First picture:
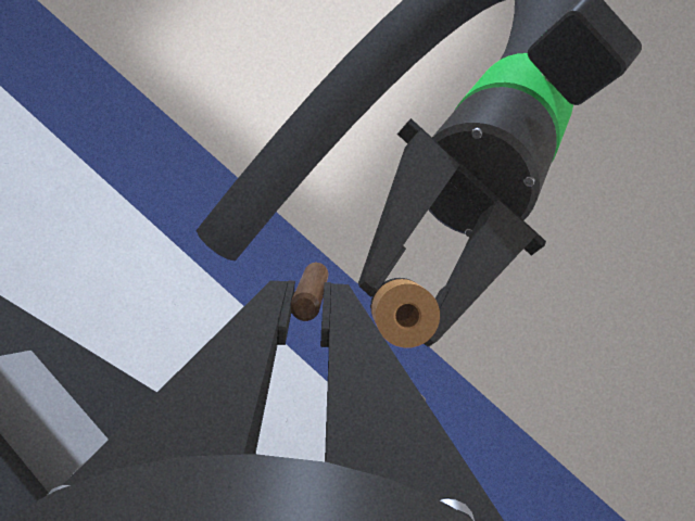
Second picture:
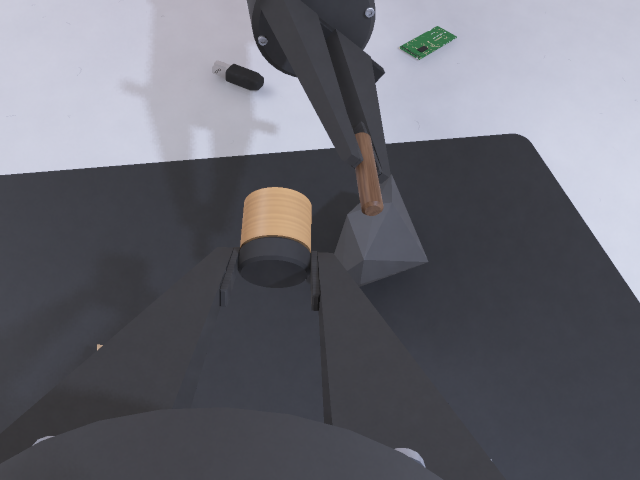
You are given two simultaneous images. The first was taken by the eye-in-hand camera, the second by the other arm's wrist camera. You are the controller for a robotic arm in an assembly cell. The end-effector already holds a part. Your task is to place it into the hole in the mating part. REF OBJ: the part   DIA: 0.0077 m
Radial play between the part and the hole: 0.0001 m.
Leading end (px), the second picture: x=372, y=210
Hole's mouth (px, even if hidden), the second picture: x=277, y=206
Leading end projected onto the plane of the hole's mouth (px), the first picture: x=316, y=271
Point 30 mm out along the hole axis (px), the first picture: x=422, y=332
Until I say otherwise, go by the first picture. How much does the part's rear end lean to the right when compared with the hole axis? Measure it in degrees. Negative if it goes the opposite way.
-3
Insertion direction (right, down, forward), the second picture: [-0.01, 0.87, -0.48]
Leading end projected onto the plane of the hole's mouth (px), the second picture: x=373, y=225
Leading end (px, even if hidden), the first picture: x=316, y=273
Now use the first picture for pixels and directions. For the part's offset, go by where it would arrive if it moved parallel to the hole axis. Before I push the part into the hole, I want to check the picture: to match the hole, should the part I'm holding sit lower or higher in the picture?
lower
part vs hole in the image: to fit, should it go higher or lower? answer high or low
low
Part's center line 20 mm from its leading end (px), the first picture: x=310, y=290
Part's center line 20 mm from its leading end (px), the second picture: x=365, y=169
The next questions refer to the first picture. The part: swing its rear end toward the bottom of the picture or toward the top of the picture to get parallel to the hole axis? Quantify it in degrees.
Up, 9 deg
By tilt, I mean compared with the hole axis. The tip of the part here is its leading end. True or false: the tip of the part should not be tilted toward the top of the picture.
True
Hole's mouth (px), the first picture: x=407, y=315
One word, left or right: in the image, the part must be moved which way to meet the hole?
right
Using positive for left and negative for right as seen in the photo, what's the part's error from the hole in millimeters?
+30.1 mm
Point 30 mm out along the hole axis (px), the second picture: x=281, y=133
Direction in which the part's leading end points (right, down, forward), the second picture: [0.07, 0.79, -0.61]
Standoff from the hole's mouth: 5.6 mm
